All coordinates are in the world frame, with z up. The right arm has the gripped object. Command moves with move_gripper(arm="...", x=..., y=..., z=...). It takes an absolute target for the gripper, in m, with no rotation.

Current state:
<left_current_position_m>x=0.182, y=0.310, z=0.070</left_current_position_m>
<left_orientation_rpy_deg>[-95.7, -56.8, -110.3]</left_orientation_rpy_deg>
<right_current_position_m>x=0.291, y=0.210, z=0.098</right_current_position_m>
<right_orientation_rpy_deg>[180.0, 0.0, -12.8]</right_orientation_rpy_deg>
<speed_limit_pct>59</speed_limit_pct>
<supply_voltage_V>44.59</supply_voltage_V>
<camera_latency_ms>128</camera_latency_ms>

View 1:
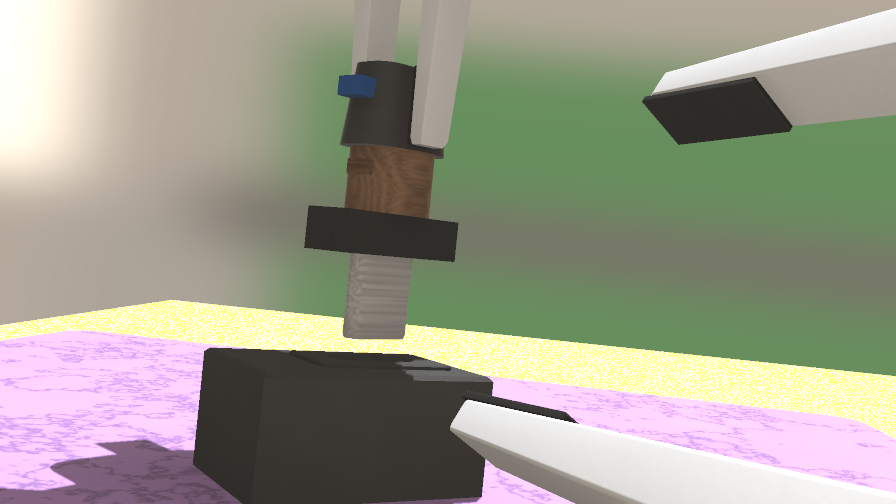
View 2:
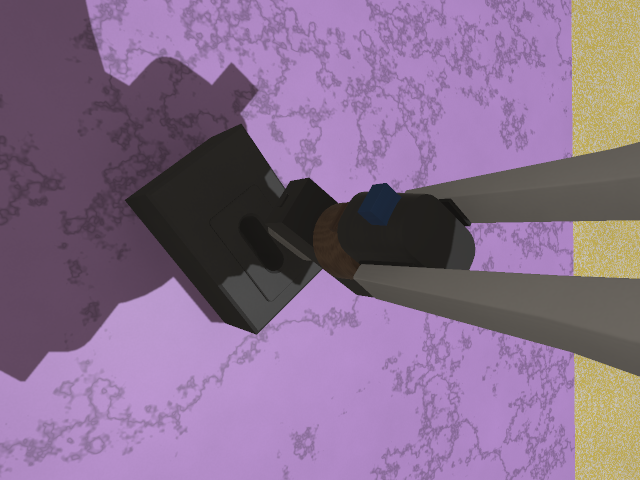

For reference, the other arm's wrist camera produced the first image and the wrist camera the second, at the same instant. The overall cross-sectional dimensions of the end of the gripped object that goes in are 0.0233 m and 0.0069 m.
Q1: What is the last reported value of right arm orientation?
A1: [180.0, 0.0, -12.8]
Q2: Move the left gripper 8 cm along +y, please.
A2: move_gripper(arm="left", x=0.182, y=0.390, z=0.070)
